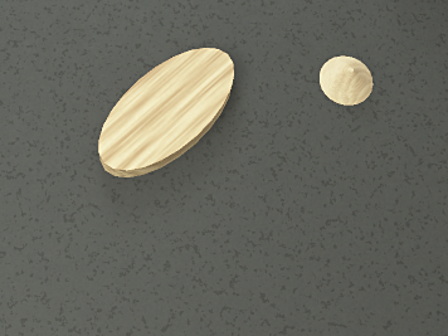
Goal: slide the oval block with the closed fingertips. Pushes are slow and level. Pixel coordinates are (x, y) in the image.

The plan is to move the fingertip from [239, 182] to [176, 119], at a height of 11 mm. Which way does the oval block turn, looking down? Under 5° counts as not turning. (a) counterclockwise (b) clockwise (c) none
c
